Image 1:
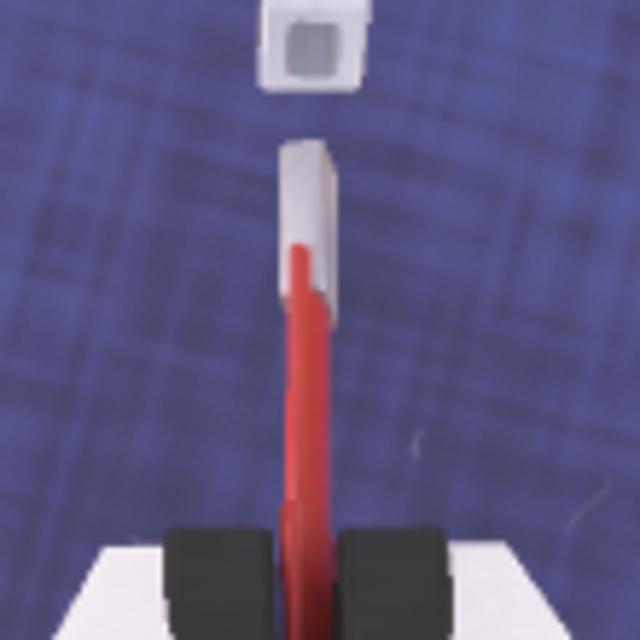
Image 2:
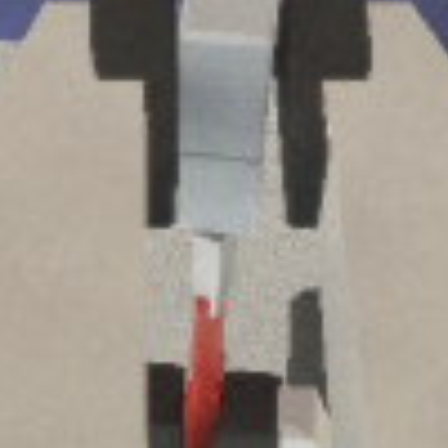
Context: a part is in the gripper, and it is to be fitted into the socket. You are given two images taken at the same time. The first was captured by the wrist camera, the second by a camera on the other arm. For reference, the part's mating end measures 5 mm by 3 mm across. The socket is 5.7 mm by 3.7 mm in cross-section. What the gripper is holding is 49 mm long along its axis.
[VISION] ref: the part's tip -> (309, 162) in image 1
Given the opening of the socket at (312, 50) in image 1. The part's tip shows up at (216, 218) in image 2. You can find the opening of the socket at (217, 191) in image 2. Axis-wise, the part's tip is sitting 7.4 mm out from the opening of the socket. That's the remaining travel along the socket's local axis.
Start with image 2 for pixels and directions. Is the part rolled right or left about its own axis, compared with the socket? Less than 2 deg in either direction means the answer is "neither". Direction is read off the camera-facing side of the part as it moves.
Left
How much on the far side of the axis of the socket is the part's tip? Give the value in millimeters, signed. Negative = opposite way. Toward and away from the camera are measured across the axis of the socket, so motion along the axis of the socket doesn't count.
3
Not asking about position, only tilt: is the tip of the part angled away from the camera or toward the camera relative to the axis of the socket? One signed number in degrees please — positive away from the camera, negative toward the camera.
0.0
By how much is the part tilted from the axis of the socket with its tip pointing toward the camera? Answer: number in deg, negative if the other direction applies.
0.0
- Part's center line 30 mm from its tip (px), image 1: (307, 558)
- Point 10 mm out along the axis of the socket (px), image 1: (312, 169)
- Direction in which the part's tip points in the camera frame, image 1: [0.03, -0.90, 0.43]
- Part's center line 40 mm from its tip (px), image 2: (200, 441)
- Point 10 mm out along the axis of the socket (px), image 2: (212, 259)
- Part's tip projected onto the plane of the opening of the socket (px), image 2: (220, 167)
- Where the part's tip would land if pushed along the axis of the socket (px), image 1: (310, 75)
